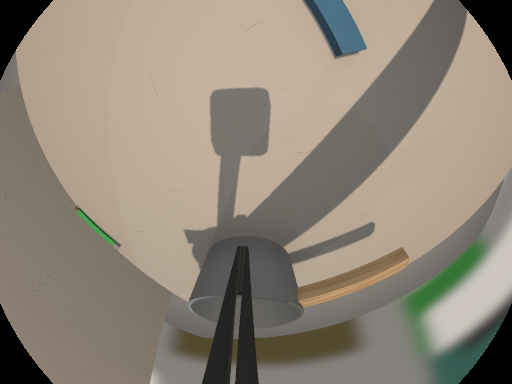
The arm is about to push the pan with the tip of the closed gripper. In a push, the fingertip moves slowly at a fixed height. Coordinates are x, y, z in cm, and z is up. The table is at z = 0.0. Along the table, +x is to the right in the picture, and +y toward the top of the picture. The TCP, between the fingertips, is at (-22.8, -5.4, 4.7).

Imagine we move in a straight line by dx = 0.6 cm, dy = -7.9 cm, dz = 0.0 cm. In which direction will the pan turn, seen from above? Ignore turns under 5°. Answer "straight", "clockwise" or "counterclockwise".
straight
